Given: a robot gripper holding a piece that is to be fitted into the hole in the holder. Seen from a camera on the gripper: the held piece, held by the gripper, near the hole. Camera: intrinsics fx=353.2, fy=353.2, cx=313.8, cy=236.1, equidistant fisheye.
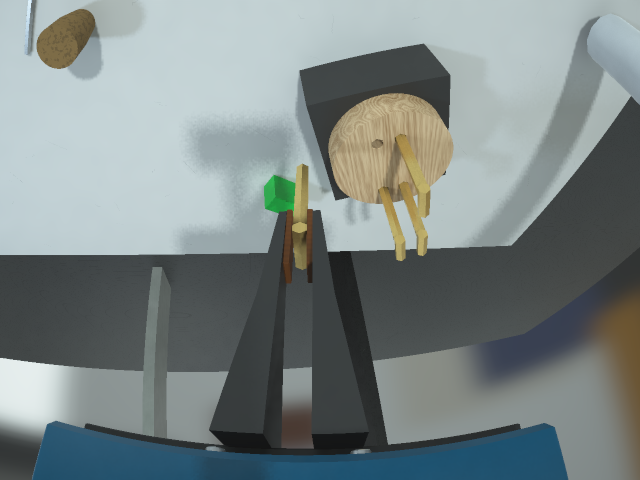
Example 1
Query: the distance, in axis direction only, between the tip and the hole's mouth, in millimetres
21

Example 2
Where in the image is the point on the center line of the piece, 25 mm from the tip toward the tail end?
[301, 194]

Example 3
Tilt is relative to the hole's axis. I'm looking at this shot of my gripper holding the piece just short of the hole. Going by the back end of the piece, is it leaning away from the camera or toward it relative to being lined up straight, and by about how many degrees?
Toward the camera, 14°

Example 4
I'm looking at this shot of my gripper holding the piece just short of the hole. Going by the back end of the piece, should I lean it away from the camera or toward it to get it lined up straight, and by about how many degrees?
Away from the camera, 14°

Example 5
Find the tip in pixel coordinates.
[302, 168]

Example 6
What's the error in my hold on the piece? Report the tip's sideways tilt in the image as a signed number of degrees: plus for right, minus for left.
3°

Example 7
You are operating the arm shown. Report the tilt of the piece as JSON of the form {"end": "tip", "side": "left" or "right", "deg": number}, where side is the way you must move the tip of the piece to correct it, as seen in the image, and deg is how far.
{"end": "tip", "side": "left", "deg": 3}

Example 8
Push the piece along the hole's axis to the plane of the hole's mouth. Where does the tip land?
[299, 144]

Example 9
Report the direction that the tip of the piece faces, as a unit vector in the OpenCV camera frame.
[-0.01, -0.67, 0.74]

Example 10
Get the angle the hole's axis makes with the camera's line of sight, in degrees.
43

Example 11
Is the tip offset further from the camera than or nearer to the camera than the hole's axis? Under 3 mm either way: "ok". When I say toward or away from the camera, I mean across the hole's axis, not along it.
Nearer

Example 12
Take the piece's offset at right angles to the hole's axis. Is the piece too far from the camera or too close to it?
Too close to the camera, by 16 mm.
